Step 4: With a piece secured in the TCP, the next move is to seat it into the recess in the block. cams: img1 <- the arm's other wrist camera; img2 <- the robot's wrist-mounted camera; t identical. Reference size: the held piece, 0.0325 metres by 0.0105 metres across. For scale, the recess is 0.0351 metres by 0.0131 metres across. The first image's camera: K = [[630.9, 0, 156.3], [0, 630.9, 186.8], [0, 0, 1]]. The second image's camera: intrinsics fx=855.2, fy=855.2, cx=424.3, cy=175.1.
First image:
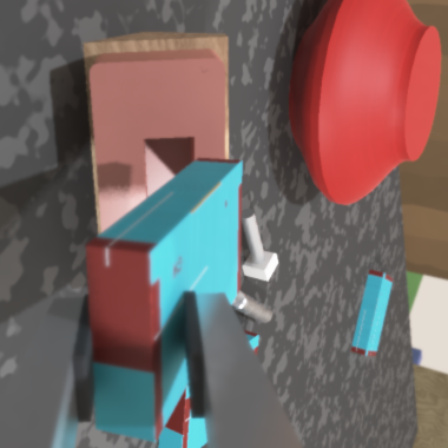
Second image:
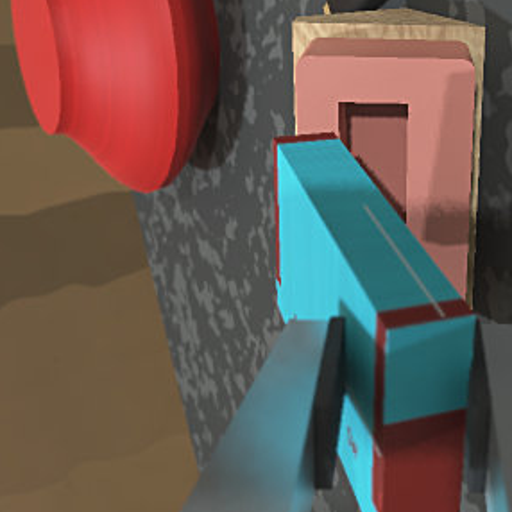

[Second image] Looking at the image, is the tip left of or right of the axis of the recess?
left
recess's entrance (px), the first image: [171, 201]
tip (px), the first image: [219, 224]
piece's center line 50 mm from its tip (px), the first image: [145, 316]
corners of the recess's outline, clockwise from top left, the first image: [143, 138], [194, 136], [197, 260], [149, 262]
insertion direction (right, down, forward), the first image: [-0.01, -0.33, 0.94]
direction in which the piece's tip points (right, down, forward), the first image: [0.34, -0.26, 0.90]
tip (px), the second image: [304, 219]
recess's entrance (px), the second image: [372, 189]
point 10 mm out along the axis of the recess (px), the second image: [370, 208]
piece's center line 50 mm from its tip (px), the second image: [396, 387]
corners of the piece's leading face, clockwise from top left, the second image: [272, 136], [333, 131], [332, 294], [277, 302]
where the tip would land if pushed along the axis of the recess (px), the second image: [314, 188]
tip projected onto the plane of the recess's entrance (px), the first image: [213, 200]
